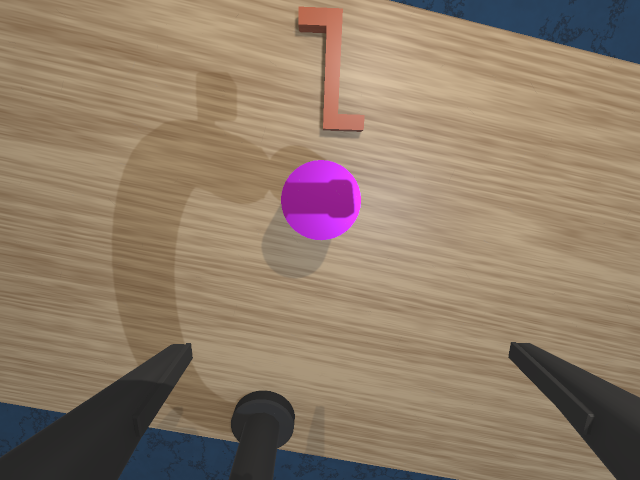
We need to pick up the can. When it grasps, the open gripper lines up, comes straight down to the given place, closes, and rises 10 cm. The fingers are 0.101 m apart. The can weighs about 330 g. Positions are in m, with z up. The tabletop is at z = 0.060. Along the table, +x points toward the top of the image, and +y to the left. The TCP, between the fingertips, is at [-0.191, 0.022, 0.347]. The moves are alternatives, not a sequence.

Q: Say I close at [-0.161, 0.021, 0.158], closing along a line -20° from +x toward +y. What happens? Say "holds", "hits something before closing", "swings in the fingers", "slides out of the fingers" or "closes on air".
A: holds

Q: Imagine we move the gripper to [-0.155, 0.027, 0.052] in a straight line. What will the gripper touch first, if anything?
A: The can

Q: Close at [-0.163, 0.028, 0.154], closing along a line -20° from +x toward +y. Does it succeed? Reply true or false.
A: true

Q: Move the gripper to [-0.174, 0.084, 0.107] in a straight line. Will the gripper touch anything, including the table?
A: Yes

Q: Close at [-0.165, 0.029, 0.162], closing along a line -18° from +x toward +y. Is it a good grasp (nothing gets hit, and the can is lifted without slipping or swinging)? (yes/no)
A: yes

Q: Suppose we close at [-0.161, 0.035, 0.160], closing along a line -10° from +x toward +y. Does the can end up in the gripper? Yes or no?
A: Yes

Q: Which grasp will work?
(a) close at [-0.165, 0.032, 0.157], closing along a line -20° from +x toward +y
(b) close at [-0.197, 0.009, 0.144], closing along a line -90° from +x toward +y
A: (a)

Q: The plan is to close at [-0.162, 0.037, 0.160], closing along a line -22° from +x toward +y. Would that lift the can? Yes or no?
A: Yes

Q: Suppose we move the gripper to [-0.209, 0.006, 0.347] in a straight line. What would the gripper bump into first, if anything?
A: Nothing
